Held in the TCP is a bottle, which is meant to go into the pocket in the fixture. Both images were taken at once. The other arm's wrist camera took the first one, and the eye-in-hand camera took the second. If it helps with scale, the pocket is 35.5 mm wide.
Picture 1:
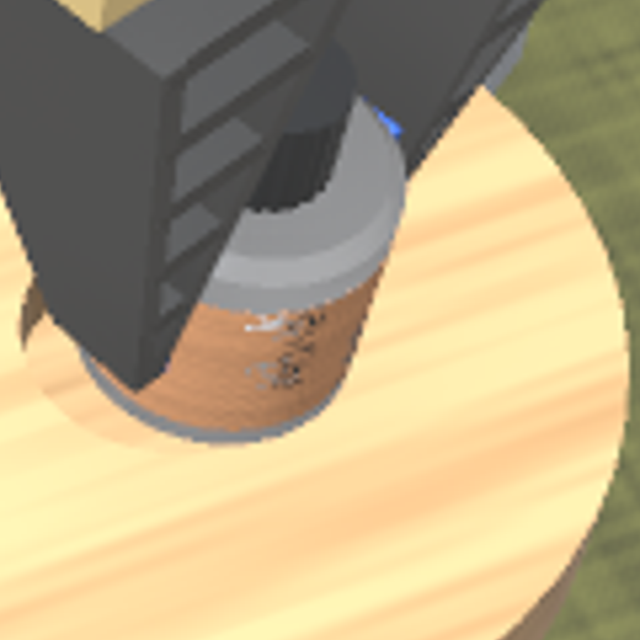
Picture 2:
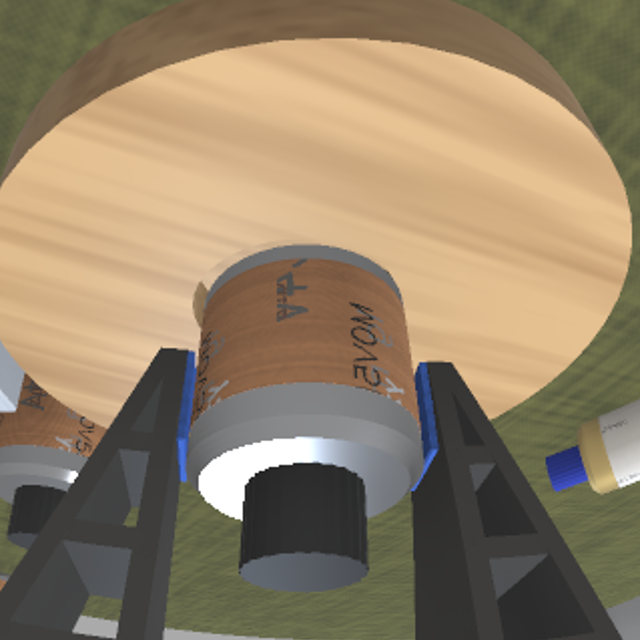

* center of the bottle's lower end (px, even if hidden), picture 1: [209, 339]
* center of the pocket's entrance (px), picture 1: [171, 328]
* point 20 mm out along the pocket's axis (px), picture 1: [182, 217]
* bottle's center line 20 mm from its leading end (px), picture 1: [238, 228]
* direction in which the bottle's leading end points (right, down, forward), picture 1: [-0.05, 0.58, 0.81]
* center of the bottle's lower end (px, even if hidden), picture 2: [303, 307]
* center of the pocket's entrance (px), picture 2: [295, 308]
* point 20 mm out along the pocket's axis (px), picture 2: [300, 411]
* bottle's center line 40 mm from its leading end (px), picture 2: [304, 542]
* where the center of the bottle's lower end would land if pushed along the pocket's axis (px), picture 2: [302, 286]
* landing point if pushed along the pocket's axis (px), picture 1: [206, 361]
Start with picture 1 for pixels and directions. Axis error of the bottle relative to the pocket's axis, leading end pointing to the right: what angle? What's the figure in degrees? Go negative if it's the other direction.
-5
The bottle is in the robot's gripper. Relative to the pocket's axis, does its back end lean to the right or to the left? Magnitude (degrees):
right, 5°
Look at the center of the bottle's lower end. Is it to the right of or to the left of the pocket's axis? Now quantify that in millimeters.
right, 4 mm
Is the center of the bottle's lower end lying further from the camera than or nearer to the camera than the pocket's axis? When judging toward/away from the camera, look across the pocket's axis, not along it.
nearer
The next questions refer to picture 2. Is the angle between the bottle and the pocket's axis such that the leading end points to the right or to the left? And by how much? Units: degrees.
right, 2°
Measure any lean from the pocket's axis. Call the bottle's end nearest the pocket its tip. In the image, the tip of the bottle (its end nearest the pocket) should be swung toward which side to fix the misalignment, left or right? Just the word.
left
